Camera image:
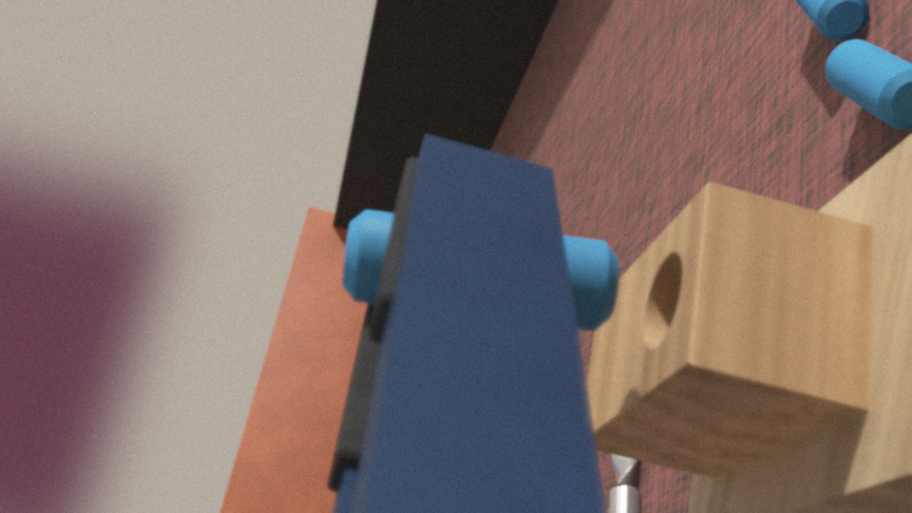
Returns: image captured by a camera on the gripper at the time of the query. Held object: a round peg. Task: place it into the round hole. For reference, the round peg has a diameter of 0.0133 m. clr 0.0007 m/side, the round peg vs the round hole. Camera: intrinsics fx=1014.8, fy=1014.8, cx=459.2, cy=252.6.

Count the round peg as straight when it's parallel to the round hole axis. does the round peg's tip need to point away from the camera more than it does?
yes
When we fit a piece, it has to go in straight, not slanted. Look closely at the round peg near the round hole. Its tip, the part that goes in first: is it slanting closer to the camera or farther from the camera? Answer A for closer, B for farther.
A
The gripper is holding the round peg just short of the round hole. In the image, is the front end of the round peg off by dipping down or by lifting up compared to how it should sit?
up
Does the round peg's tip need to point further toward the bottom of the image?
Yes
